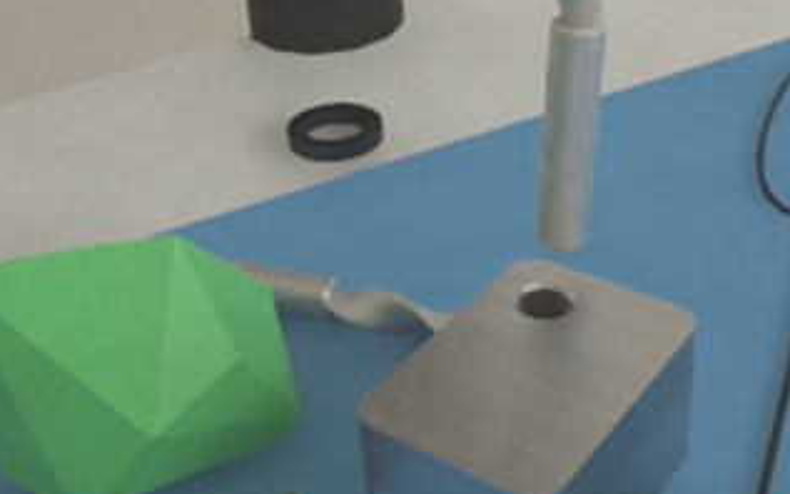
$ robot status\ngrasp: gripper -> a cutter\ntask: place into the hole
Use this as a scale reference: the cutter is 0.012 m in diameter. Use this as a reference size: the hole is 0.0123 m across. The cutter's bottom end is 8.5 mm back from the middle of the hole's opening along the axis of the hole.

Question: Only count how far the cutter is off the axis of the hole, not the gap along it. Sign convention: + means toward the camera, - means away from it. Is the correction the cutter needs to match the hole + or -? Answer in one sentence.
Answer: The correction is +.
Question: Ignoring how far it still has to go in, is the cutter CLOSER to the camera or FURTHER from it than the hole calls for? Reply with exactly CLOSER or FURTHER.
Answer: FURTHER
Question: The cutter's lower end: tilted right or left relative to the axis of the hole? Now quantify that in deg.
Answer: 4° left
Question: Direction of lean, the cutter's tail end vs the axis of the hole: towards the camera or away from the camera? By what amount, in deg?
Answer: 0°
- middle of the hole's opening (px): (544, 300)
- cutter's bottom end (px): (560, 240)
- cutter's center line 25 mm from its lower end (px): (568, 145)
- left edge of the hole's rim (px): (516, 300)
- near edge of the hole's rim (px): (544, 317)
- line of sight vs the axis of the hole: 54°
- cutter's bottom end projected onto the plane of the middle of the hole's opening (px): (560, 270)
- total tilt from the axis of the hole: 4°
